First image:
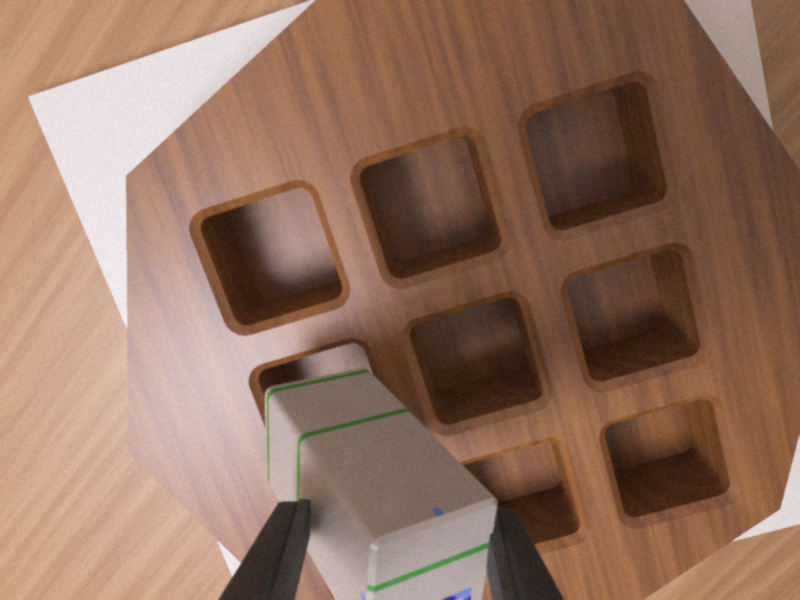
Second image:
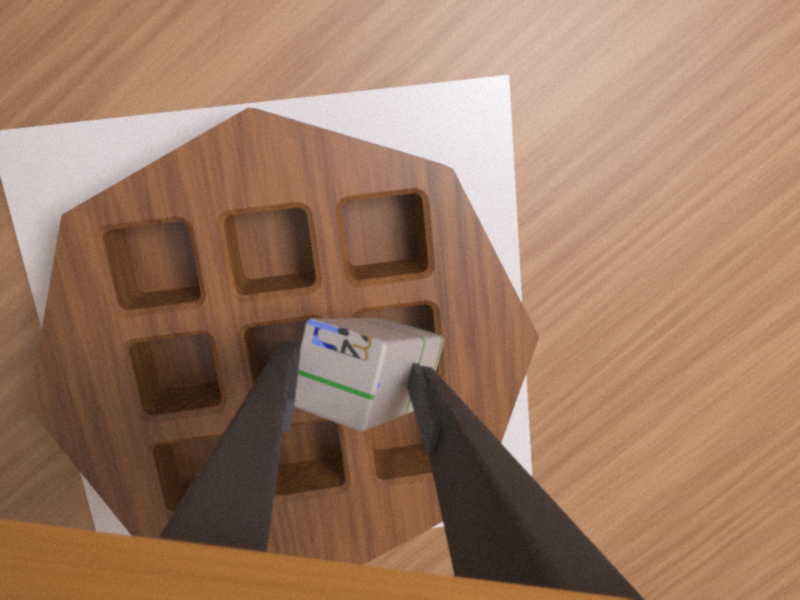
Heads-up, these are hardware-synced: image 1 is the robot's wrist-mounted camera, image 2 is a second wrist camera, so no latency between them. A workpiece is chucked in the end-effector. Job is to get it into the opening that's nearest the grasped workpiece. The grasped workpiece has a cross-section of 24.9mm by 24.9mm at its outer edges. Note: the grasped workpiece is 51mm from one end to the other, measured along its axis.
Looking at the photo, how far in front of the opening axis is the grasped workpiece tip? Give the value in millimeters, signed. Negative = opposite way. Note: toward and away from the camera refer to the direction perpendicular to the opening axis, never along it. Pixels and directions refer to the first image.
1.3

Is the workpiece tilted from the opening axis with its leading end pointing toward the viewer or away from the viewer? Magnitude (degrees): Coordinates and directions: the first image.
toward, 1°

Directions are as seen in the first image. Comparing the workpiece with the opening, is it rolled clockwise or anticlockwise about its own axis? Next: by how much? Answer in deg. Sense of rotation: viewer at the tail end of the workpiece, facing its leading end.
clockwise, 19°

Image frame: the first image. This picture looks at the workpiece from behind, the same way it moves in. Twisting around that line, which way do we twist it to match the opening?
Counterclockwise.

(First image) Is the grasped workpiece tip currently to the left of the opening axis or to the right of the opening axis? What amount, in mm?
left, 1.0 mm

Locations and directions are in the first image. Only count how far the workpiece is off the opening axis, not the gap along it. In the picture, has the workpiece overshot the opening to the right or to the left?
It has overshot to the left.

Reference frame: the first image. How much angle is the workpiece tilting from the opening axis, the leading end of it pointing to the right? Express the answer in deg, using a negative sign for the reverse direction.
-32

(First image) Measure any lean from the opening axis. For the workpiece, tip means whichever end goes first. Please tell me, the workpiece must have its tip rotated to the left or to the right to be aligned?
To the right.
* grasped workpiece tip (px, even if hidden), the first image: (316, 421)
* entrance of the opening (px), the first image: (324, 409)
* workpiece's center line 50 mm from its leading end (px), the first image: (430, 573)
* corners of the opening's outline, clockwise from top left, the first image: (252, 374), (360, 342), (394, 443), (290, 472)
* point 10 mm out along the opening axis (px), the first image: (319, 426)
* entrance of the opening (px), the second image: (398, 346)
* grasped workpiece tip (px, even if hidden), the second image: (402, 361)
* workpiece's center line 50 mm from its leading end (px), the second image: (335, 373)
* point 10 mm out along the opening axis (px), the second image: (401, 356)
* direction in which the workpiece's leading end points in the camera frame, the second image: [0.36, 0.02, 0.93]
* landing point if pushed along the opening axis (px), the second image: (399, 351)
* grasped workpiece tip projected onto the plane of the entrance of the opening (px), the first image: (322, 403)
